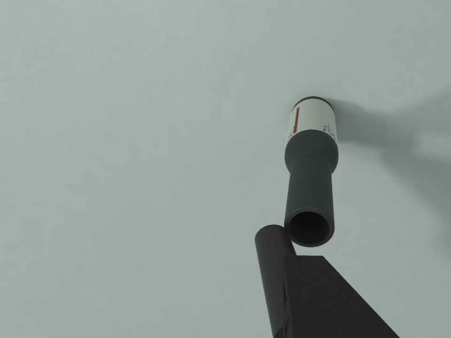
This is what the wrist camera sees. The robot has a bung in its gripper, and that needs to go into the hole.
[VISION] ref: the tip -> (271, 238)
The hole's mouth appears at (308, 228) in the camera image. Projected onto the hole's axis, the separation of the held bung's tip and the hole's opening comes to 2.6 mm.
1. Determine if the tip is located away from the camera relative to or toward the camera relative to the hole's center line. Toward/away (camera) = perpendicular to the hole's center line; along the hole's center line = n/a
away
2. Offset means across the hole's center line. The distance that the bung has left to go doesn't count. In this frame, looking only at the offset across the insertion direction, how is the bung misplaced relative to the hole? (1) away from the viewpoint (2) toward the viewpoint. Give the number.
1
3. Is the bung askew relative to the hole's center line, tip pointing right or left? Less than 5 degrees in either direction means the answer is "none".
left
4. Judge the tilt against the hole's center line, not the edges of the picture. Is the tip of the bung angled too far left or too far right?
Too far left
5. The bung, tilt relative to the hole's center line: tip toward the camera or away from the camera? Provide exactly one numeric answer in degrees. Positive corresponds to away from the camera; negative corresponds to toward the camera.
-1.1
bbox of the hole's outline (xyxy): [288, 211, 329, 244]
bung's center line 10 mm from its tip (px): (278, 261)
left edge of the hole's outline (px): (288, 225)
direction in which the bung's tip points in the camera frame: [-0.08, -0.48, 0.87]
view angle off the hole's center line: 35.6 degrees
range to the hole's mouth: 12.3 cm
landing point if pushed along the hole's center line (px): (272, 233)
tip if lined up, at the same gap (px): (308, 233)
